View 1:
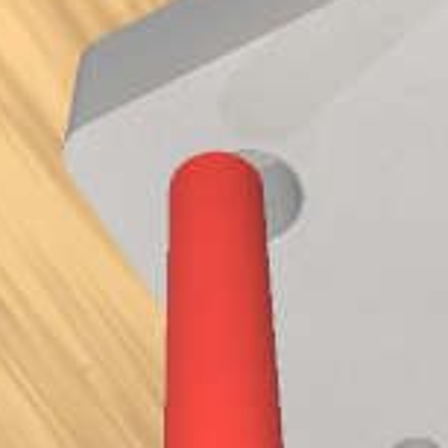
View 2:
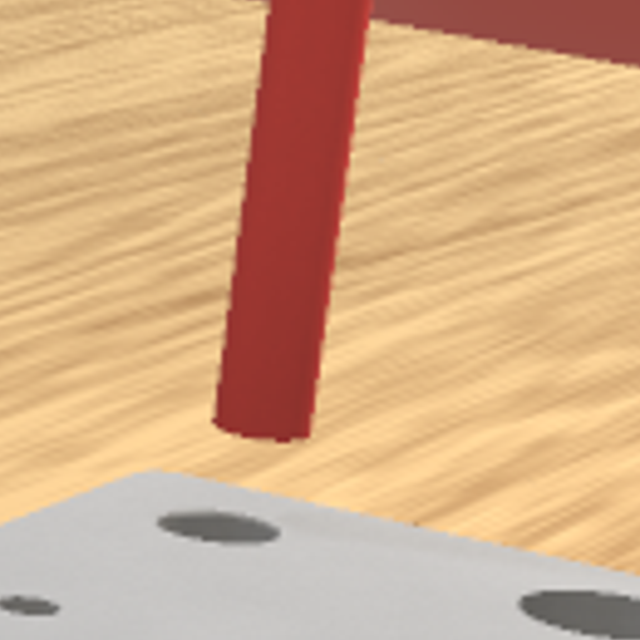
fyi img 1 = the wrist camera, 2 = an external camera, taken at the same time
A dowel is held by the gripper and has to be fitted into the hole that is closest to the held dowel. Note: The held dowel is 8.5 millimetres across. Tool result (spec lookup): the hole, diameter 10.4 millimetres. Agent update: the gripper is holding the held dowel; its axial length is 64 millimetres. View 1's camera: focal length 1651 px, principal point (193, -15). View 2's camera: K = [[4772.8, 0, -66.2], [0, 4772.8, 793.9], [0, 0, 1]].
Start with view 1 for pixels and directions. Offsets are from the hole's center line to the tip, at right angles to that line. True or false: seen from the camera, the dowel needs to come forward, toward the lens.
False
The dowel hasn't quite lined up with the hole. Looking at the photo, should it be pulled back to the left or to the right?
It should be pulled back to the right.
